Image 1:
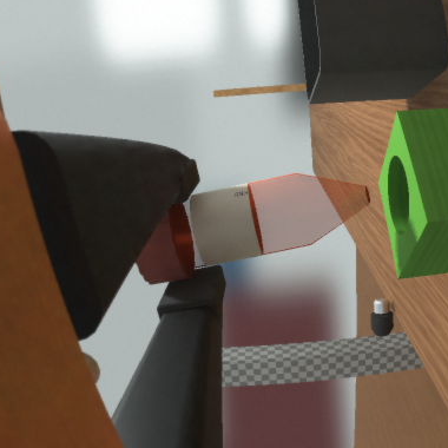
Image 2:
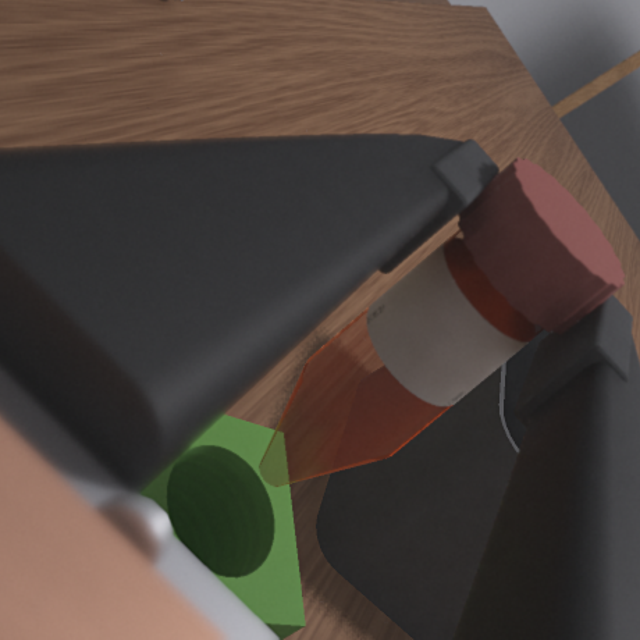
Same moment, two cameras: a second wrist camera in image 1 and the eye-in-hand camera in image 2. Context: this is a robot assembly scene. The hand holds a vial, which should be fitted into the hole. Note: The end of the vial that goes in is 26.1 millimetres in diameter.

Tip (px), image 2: (272, 472)
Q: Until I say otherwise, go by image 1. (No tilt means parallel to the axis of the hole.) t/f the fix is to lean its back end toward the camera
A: true
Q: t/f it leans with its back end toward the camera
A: false
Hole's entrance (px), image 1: (397, 194)
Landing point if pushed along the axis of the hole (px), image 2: (234, 496)
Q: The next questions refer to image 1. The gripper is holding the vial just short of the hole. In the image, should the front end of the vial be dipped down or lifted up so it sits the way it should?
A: down
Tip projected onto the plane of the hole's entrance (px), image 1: (394, 192)
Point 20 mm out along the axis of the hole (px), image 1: (342, 199)
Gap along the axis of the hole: 0.99 cm
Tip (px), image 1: (367, 194)
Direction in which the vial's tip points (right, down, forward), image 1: [0.98, -0.21, -0.04]
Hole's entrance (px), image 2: (223, 508)
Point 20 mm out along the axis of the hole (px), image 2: (303, 459)
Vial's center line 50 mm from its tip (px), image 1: (230, 224)
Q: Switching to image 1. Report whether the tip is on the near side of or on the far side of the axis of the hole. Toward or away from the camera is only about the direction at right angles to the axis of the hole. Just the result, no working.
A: Far side
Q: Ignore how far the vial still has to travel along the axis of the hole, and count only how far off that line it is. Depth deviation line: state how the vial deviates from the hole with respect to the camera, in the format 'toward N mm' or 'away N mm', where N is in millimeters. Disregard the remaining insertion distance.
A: away 4.3 mm
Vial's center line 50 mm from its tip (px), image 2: (449, 323)
